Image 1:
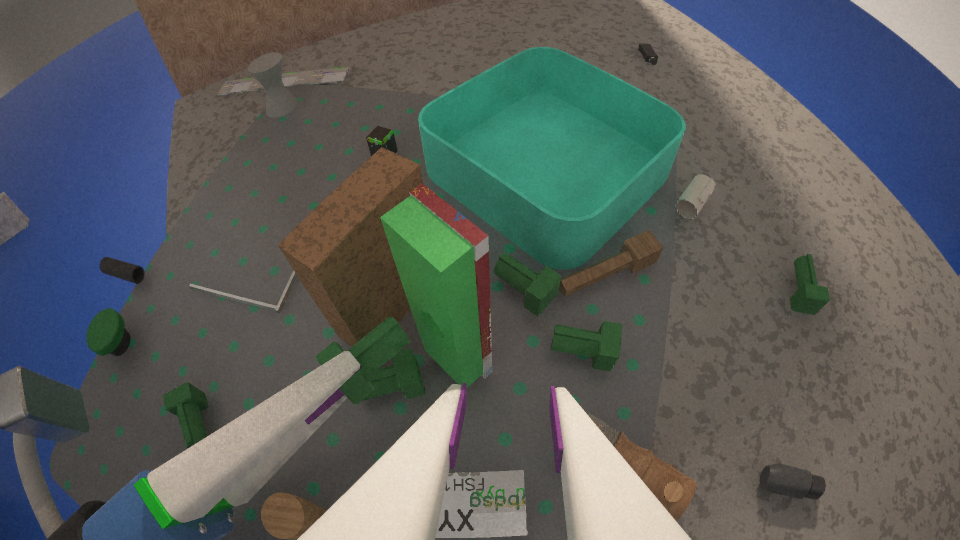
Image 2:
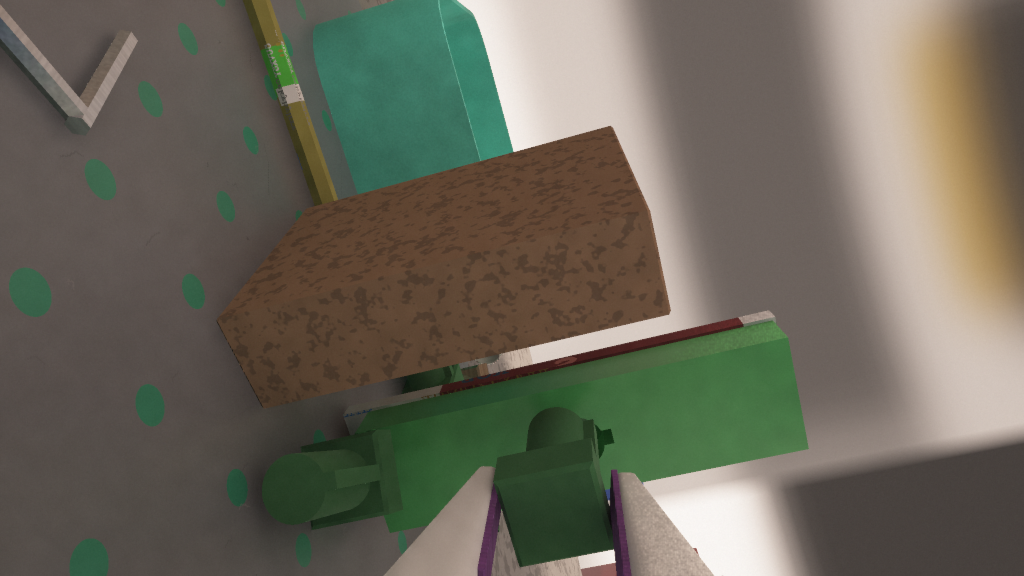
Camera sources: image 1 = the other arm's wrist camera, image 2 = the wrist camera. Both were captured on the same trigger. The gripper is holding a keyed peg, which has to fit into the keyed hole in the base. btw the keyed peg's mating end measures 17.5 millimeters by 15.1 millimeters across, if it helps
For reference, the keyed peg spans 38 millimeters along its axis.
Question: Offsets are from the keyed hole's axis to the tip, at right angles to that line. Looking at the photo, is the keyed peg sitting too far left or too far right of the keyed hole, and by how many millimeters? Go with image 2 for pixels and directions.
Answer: Too far left, 5 mm
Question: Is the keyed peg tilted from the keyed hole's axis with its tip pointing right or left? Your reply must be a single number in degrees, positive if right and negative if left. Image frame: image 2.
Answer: 0
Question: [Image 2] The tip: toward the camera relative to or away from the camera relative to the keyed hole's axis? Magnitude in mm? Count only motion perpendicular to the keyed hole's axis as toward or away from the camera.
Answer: 9 mm toward
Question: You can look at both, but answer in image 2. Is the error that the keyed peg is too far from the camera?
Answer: No
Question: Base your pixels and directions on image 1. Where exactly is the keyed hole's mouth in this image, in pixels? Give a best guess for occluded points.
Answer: x=431, y=324
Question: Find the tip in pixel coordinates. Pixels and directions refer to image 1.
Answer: x=399, y=329
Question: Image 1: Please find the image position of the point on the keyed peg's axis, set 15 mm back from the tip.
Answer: x=374, y=350
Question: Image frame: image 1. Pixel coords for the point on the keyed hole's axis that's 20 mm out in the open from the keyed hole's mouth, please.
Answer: x=397, y=353
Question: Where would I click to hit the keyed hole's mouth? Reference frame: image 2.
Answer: x=576, y=443
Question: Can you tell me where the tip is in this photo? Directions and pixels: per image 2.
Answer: x=557, y=433
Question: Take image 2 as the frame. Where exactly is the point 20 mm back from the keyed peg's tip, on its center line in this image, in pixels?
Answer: x=556, y=473
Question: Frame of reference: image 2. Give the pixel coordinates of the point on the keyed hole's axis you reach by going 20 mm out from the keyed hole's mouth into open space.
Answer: x=577, y=481
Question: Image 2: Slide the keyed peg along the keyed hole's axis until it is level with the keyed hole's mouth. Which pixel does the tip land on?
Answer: x=557, y=414
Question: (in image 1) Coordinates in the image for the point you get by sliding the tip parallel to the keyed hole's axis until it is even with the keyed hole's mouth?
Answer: x=418, y=313
